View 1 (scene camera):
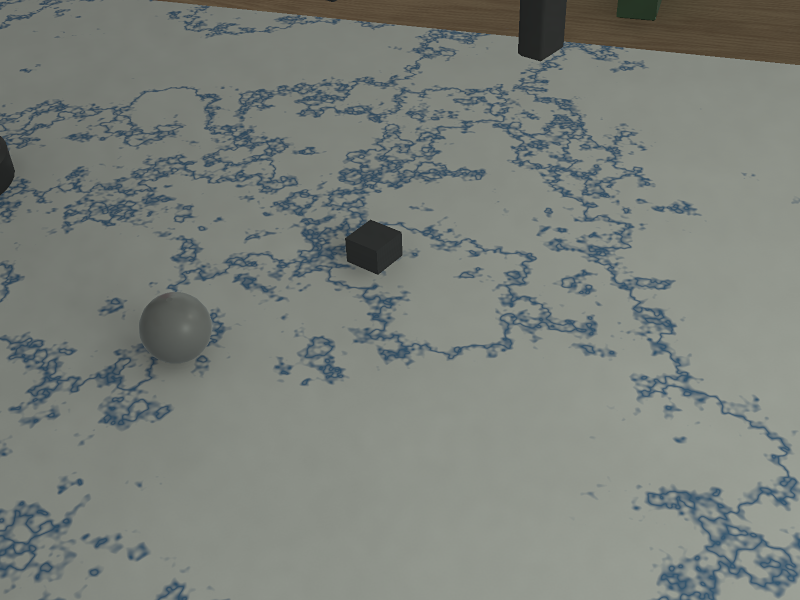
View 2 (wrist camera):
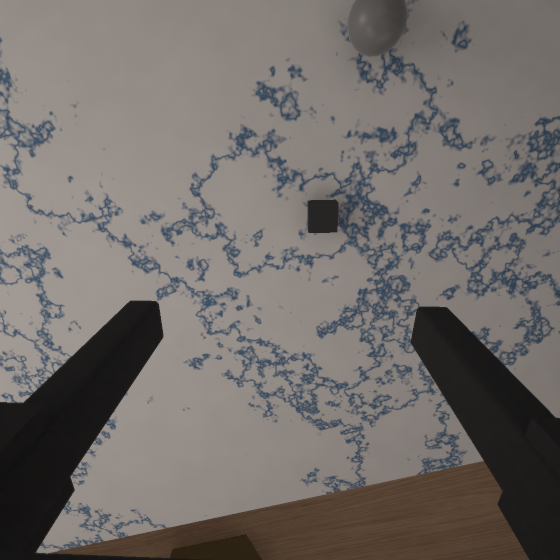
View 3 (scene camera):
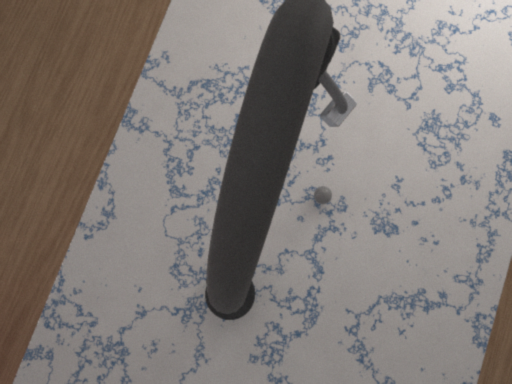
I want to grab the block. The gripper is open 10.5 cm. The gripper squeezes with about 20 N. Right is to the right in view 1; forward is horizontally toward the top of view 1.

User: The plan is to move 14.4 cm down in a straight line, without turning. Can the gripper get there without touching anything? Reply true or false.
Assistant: false
